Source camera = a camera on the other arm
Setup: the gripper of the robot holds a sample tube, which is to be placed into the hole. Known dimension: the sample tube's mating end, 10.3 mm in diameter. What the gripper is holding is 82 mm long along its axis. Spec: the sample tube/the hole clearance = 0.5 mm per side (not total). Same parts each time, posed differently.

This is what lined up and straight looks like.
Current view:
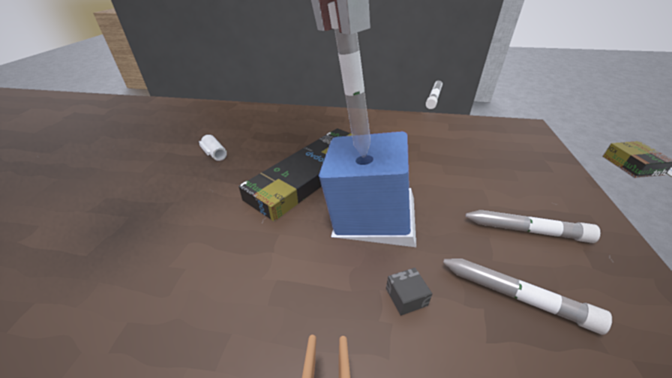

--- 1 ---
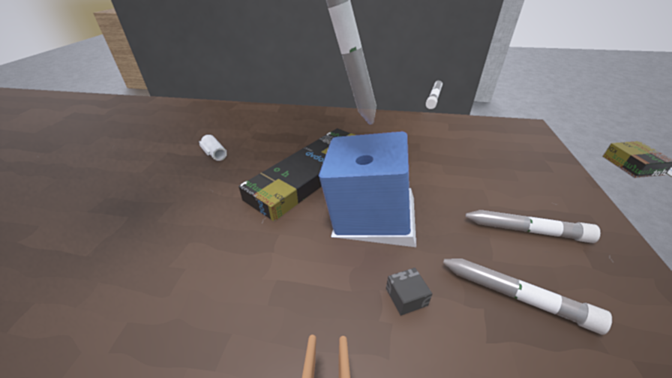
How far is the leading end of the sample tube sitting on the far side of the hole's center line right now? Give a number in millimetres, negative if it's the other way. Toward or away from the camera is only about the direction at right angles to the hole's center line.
0.2

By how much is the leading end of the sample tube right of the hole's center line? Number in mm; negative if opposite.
6.7
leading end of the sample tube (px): (371, 123)
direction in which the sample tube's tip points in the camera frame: [0.31, 0.78, 0.55]

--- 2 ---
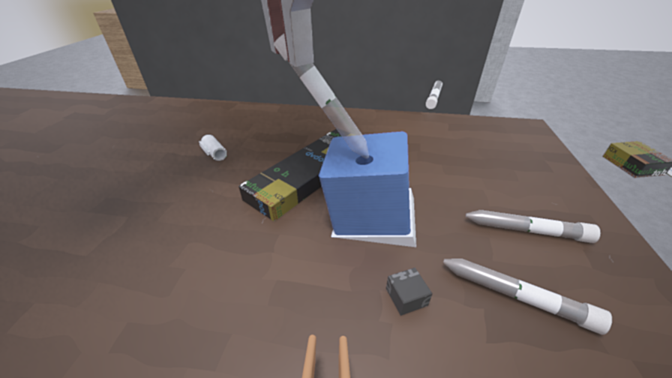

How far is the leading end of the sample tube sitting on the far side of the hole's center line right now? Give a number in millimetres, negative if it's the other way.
1.1

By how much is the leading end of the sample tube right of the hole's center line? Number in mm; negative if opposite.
2.0
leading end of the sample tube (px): (367, 157)
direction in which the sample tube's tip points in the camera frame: [0.58, 0.75, 0.30]

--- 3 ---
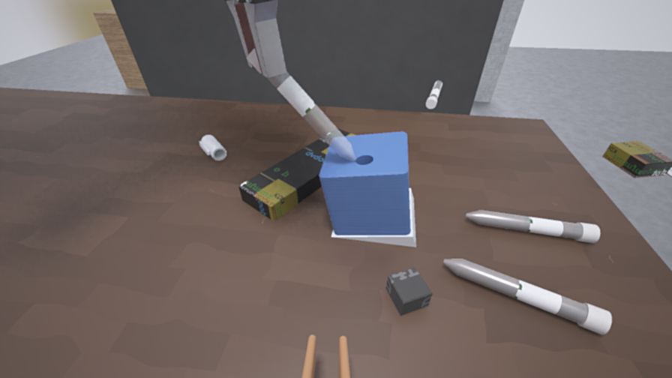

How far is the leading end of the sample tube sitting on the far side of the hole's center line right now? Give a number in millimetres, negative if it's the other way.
0.2

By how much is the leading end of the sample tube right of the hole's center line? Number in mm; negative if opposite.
-6.3
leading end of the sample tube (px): (354, 160)
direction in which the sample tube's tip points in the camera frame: [0.66, 0.68, 0.32]

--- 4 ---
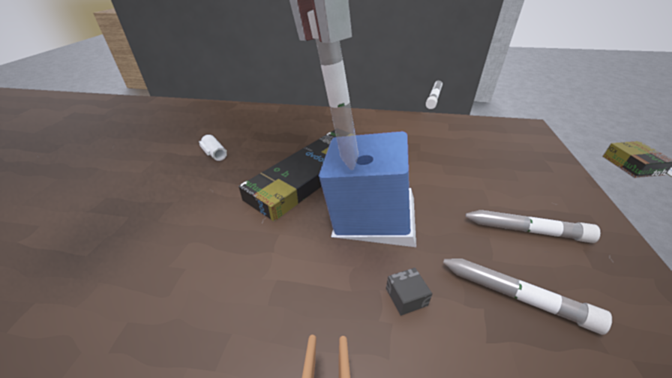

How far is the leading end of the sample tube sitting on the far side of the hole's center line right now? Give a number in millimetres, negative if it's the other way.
-10.9

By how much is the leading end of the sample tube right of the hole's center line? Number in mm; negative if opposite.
-8.2
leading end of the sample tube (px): (352, 168)
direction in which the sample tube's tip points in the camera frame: [0.19, 0.78, 0.60]

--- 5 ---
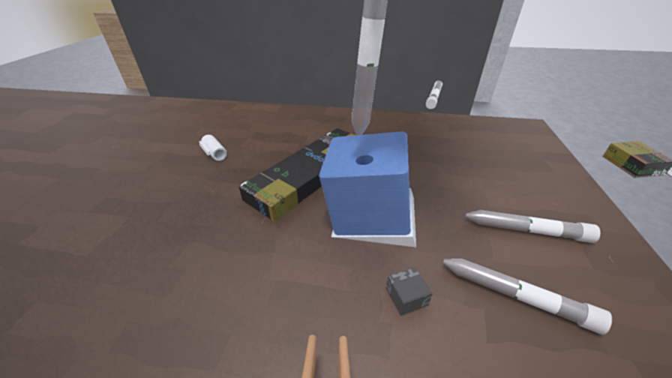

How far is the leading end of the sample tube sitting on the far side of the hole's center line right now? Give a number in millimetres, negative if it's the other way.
0.0

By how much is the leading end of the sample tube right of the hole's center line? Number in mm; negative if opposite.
-1.4
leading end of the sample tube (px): (358, 136)
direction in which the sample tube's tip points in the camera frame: [-0.07, 0.79, 0.61]

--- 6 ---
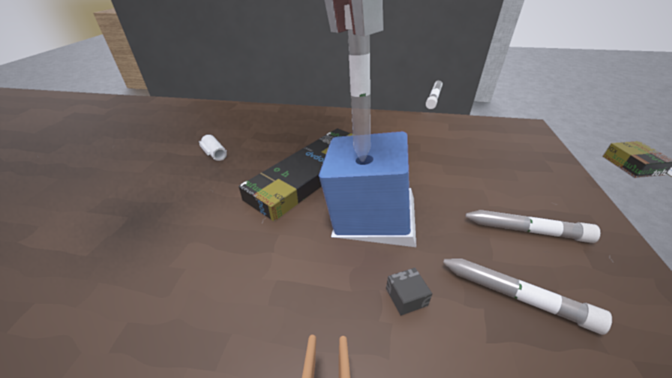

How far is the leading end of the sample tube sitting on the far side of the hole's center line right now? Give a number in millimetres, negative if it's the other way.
-0.8

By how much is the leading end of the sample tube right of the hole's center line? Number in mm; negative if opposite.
-1.2
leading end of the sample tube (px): (362, 160)
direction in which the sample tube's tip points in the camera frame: [0.08, 0.84, 0.54]

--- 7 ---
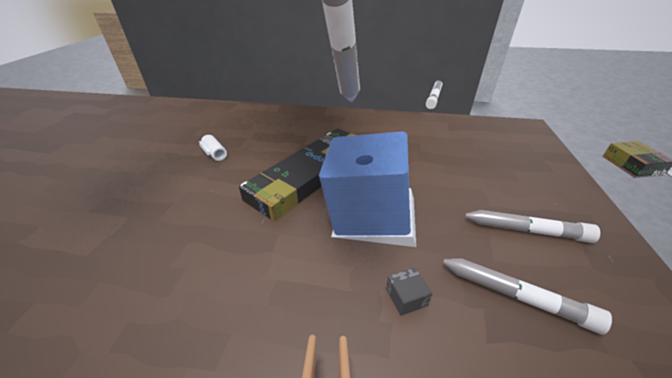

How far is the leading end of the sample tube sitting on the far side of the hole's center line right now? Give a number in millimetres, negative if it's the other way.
-0.9

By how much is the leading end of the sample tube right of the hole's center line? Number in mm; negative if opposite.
-2.4
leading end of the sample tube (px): (351, 99)
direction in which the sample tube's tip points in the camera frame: [0.13, 0.31, 0.94]
